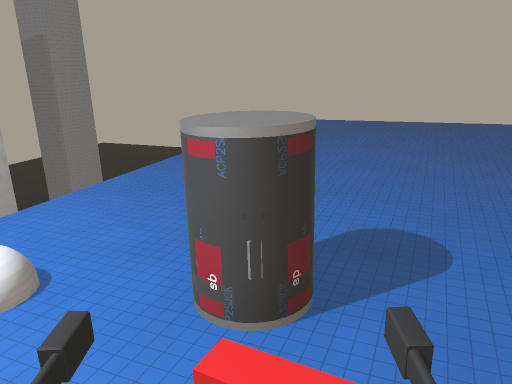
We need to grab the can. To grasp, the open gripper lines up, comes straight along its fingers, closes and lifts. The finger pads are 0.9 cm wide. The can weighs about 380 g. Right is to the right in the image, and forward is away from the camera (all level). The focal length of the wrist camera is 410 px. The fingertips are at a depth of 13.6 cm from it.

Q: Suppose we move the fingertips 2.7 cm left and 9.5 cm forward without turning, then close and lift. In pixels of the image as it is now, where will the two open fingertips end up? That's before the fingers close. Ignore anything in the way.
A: (109, 224) and (284, 221)

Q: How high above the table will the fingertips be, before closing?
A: 5.5 cm

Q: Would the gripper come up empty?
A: Yes

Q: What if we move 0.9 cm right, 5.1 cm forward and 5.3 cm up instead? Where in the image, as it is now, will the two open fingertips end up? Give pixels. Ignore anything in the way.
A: (143, 141) and (378, 135)

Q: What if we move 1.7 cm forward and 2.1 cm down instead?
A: (117, 345) and (367, 342)

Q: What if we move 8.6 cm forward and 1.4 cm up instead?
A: (151, 203) and (336, 199)

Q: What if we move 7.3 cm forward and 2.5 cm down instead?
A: (152, 283) and (339, 280)

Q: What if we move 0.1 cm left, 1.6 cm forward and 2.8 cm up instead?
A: (94, 228) and (371, 223)

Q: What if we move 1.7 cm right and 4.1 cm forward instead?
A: (168, 267) and (396, 263)
